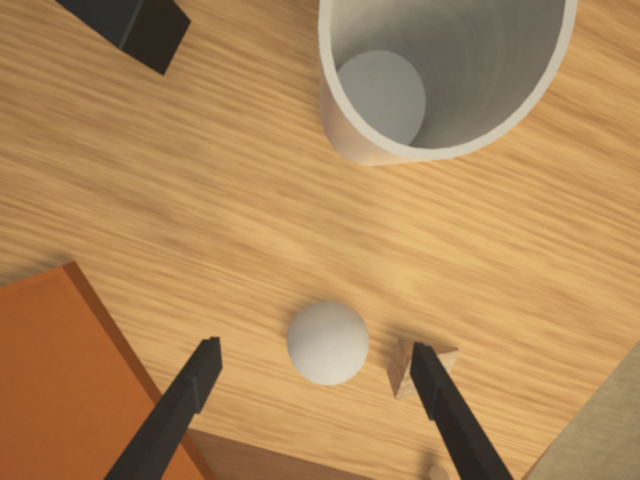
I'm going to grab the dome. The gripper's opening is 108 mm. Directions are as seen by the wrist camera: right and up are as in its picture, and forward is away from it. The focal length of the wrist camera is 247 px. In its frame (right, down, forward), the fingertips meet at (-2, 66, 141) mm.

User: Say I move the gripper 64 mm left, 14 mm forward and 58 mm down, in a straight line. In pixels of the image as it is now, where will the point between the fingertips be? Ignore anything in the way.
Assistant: (215, 436)

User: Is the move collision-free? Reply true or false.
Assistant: true
